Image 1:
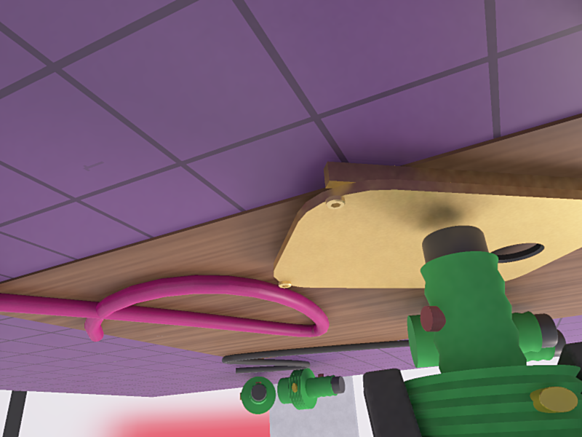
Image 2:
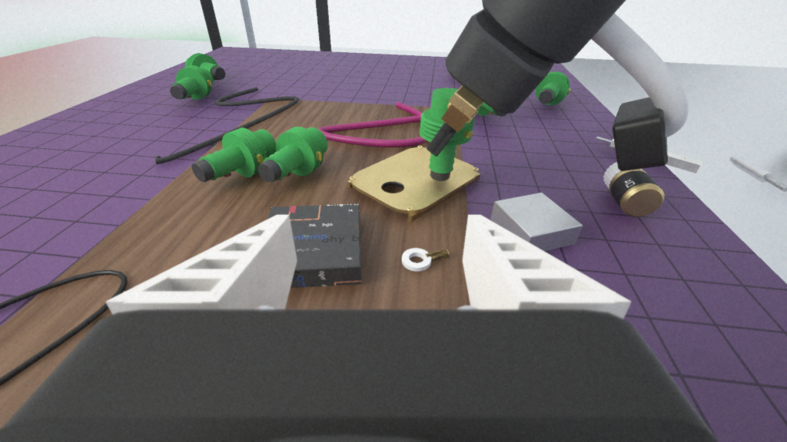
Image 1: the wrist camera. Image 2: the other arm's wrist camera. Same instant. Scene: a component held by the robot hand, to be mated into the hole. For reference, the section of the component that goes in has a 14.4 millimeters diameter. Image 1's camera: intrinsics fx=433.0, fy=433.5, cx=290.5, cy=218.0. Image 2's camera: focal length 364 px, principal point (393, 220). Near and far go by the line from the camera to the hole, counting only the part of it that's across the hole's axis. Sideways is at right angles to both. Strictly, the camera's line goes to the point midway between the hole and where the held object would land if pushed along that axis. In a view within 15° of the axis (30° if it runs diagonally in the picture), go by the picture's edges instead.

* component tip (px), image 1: (451, 237)
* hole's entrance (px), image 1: (513, 253)
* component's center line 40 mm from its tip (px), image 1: (494, 419)
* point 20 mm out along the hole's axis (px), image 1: (534, 321)
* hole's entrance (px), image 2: (392, 187)
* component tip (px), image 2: (439, 176)
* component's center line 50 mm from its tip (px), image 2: (448, 108)
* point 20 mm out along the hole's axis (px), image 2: (393, 161)
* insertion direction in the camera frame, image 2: [-0.02, 0.81, 0.59]
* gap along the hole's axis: 3.3 mm
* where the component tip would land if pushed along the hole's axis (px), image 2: (439, 180)
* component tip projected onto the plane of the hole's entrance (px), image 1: (448, 225)
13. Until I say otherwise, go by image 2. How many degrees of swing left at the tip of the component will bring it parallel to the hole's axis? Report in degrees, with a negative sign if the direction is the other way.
-1
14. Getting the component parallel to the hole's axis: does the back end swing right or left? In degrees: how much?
left, 1 deg
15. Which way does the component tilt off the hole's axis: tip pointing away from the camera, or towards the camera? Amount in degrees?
0 deg
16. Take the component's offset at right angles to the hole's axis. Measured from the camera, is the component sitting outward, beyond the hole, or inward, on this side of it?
Outward
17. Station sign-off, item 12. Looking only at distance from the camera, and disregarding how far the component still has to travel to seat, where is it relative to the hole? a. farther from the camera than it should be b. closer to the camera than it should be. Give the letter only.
a
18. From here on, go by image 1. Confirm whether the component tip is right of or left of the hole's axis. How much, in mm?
left, 13.7 mm
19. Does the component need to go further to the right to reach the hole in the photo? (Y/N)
Y
